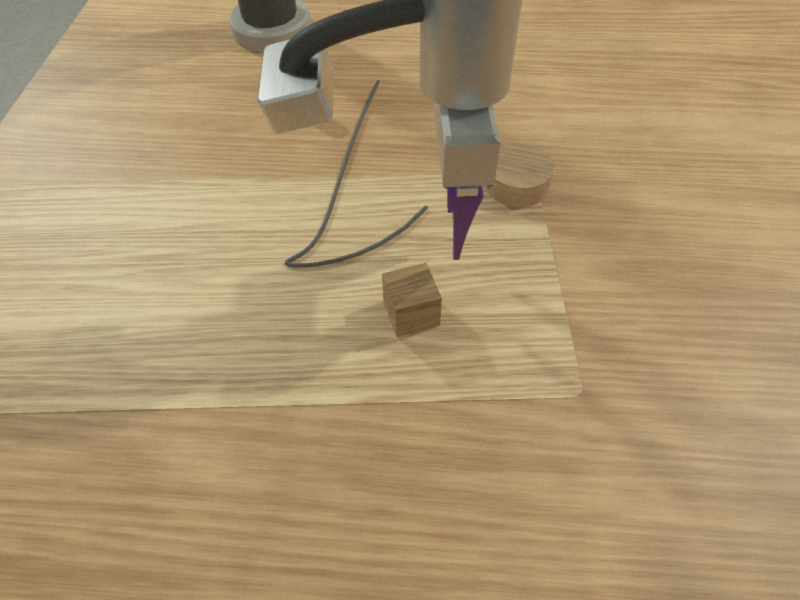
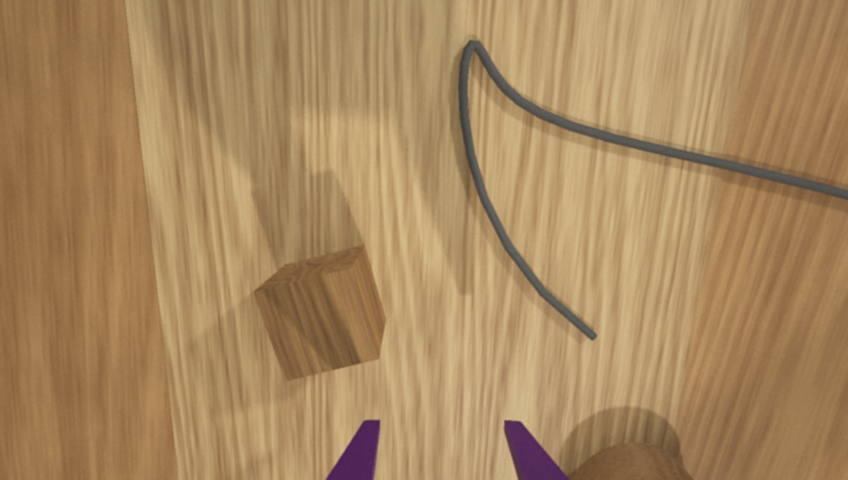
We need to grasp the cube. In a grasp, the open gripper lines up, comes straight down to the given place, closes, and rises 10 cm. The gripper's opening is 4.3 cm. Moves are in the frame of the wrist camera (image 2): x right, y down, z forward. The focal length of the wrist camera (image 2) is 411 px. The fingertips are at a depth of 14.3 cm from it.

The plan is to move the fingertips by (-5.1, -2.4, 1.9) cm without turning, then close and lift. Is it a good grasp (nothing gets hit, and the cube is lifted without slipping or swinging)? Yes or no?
No
